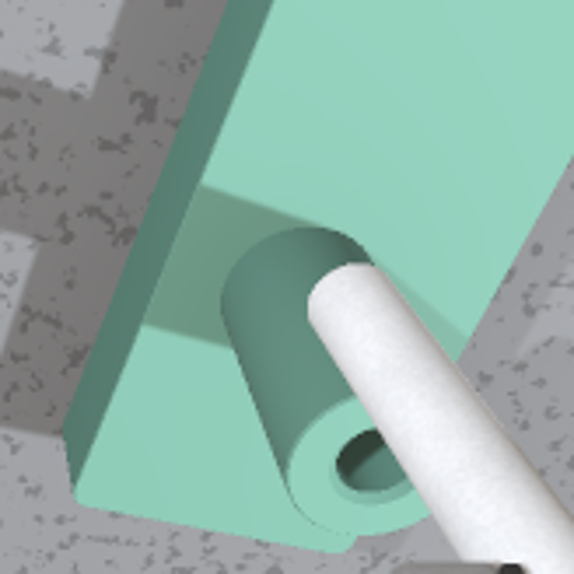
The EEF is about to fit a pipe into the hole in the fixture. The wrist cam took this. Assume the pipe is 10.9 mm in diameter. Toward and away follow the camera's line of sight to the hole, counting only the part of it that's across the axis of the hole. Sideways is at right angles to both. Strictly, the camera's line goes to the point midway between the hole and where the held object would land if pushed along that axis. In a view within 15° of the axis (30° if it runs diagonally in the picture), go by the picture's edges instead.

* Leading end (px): x=350, y=301
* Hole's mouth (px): x=379, y=466
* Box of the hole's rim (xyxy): [338, 433, 421, 498]
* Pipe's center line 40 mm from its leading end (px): x=492, y=505
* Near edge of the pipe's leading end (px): x=334, y=269
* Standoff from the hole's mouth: 1 mm
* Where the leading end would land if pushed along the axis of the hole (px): x=348, y=299
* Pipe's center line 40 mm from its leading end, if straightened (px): x=461, y=510
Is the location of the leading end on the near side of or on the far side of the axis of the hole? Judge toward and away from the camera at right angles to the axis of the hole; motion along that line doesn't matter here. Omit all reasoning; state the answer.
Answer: Near side
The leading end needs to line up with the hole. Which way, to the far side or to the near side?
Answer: Far side
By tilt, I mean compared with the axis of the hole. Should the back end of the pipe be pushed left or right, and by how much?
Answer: Left, 4°
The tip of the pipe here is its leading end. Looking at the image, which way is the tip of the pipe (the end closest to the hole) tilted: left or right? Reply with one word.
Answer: left
